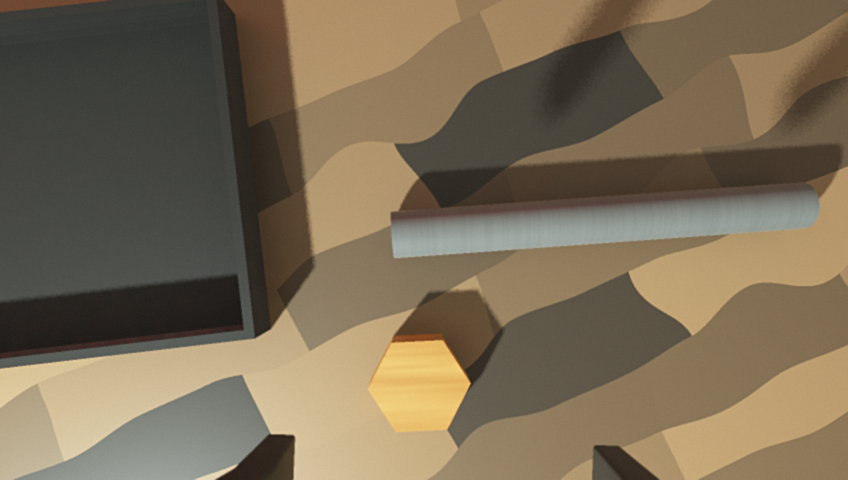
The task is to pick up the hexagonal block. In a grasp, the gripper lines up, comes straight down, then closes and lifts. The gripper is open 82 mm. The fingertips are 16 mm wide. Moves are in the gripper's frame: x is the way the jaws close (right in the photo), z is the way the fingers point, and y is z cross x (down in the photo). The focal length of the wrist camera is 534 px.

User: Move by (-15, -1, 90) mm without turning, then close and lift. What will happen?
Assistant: It's held firmly, and lifts cleanly.

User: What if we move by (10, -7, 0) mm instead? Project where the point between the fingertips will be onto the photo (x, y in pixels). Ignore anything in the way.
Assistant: (479, 444)

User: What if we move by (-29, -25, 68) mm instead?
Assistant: (366, 332)

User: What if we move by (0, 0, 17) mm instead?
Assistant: (440, 444)

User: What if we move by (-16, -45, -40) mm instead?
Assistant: (384, 325)
